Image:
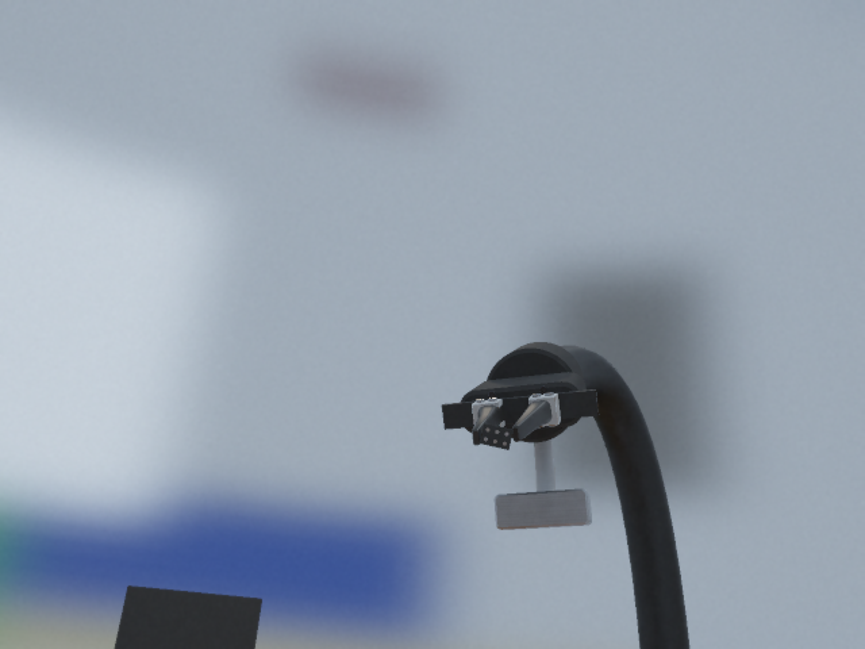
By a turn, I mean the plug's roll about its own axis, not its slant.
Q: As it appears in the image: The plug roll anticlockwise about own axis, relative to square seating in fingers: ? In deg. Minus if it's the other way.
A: -18
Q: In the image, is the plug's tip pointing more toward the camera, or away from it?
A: Toward
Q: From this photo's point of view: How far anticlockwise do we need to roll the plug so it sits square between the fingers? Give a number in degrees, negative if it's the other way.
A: +18
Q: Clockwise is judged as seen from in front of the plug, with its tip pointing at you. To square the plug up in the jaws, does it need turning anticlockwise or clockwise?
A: Anticlockwise
